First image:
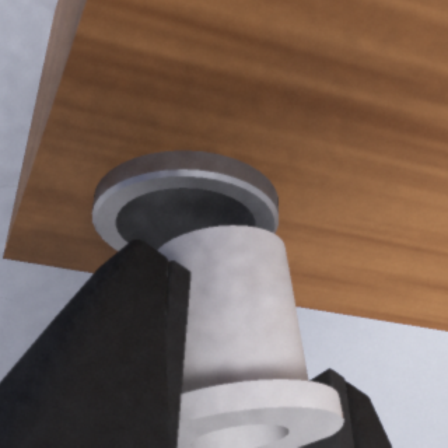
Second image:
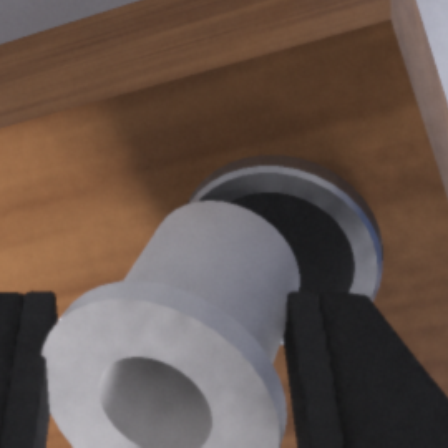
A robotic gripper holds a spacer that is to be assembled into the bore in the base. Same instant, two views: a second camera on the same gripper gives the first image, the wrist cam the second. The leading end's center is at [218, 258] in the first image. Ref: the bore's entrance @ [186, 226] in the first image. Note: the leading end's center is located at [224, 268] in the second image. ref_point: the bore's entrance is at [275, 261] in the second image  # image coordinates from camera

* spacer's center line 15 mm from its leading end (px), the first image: [238, 422]
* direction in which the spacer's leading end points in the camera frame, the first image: [-0.13, -0.80, 0.59]
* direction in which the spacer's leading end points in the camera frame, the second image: [0.34, -0.36, 0.87]
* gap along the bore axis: 1.9 mm
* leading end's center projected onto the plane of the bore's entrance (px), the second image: [227, 255]
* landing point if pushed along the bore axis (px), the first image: [218, 240]
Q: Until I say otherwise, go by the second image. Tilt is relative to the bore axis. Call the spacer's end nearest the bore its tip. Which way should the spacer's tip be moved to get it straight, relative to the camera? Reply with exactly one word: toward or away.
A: away
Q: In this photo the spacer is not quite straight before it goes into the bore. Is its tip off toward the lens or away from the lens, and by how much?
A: Toward the lens, 3.7°
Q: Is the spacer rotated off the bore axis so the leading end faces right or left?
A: right
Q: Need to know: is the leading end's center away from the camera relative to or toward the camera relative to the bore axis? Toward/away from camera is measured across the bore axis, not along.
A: away
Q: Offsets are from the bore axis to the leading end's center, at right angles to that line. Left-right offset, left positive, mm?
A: 4.0 mm
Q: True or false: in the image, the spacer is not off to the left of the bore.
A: False
